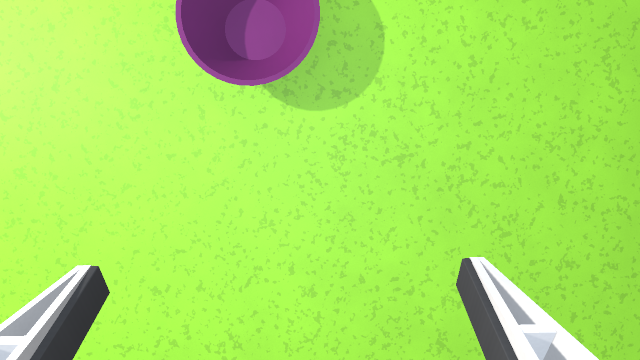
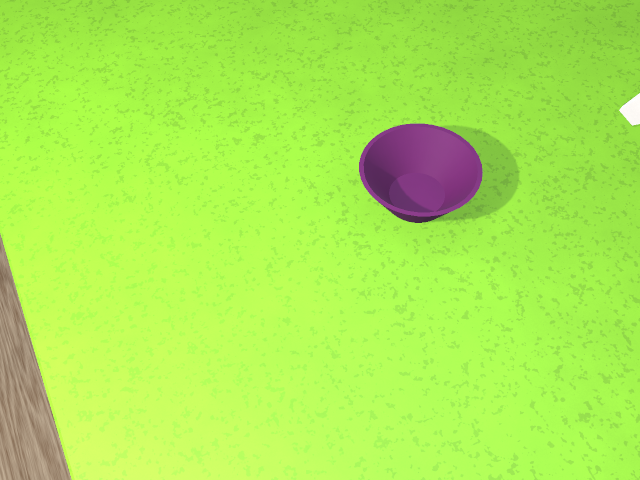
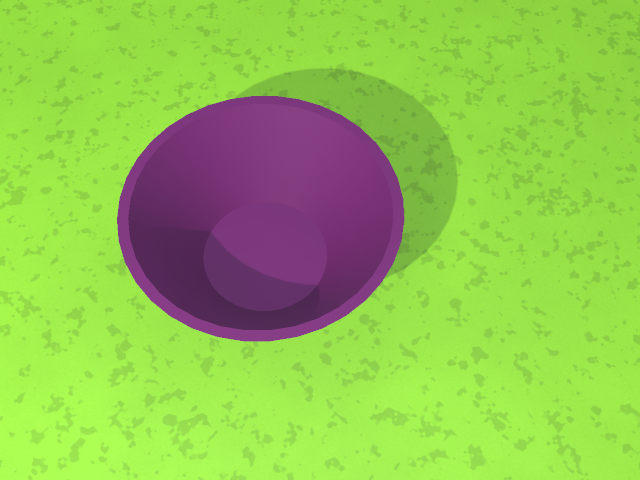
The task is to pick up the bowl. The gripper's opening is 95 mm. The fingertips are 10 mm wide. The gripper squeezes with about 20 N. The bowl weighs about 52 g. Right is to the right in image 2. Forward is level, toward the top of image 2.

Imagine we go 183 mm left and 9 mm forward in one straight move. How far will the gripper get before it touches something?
All the way
